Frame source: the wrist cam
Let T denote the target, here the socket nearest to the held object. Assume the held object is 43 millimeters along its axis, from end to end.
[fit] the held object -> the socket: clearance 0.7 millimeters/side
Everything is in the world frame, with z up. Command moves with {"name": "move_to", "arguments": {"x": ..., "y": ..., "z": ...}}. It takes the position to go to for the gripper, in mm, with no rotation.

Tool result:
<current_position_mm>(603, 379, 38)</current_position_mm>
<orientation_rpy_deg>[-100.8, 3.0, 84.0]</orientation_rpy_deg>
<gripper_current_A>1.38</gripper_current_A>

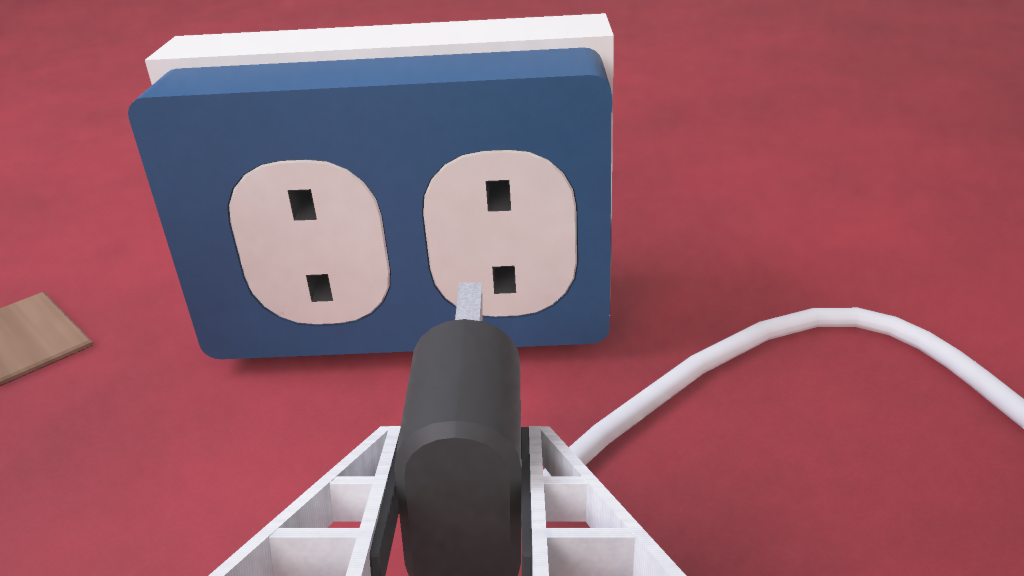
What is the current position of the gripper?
(603, 379, 38)
